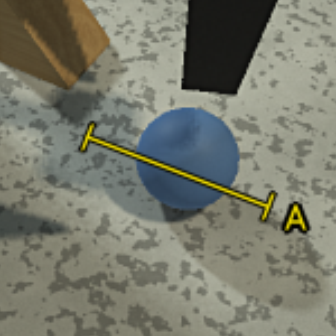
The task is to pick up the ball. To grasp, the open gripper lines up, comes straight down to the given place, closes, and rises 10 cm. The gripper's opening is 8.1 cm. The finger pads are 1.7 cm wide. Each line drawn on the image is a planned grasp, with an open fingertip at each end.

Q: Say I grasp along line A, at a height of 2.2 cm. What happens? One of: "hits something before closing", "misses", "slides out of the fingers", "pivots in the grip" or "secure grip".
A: secure grip
